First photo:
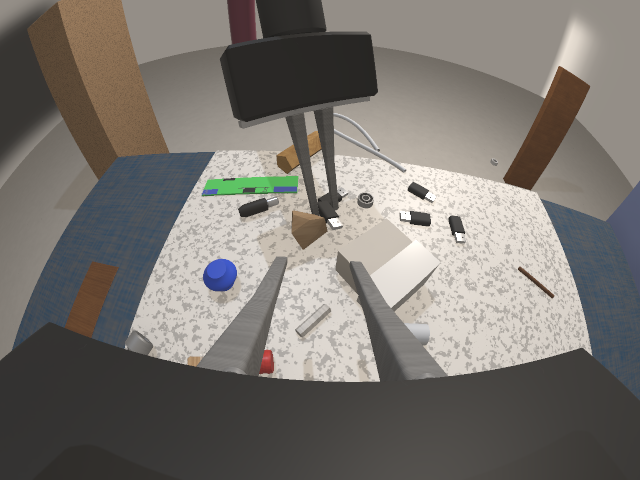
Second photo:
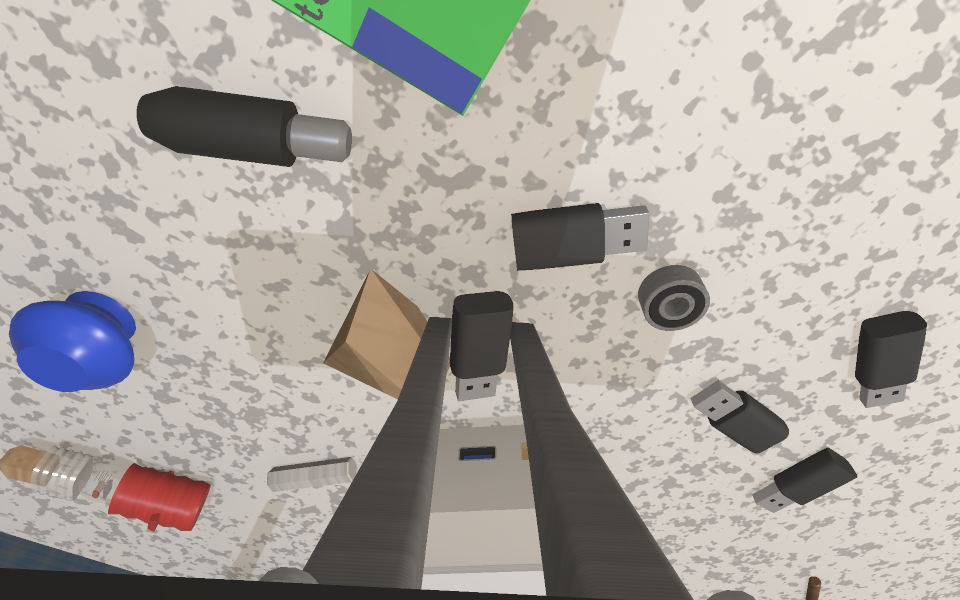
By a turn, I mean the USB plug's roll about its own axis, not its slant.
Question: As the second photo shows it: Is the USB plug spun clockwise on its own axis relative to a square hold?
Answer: No
